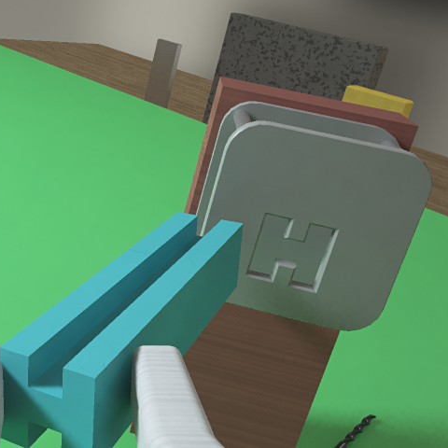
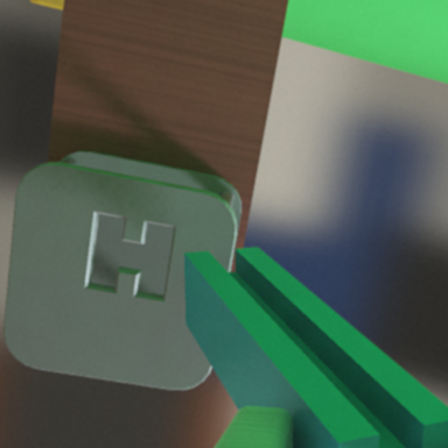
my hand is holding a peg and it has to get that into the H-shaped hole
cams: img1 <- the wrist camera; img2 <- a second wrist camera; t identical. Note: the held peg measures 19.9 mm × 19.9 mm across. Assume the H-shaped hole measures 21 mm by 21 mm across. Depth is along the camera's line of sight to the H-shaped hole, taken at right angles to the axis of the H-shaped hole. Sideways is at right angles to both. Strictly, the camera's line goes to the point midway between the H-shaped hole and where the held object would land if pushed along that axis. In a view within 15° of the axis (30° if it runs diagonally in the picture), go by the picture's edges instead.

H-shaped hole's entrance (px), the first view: [291, 253]
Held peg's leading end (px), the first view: [207, 248]
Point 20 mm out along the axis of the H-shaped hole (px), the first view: [300, 281]
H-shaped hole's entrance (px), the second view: [130, 257]
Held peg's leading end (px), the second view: [221, 285]
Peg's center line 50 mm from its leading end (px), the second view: [287, 362]
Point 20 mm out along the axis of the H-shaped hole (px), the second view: [114, 277]
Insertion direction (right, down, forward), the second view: [-0.07, -0.28, 0.96]
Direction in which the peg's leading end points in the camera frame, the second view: [-0.40, -0.30, 0.87]
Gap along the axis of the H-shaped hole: 12 mm
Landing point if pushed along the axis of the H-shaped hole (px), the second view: [224, 273]
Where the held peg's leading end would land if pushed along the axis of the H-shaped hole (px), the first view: [206, 234]
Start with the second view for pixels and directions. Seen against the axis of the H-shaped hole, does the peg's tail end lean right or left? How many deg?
Right, 18°
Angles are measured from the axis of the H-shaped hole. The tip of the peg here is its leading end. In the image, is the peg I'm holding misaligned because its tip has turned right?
No
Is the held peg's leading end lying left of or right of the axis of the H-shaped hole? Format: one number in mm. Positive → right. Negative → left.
25
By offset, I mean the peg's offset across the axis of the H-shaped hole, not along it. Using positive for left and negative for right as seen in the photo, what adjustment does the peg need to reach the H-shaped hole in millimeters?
+25 mm
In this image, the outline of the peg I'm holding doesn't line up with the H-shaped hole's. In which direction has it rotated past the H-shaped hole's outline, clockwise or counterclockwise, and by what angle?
Counterclockwise, 10°.
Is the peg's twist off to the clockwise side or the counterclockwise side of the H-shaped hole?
counterclockwise
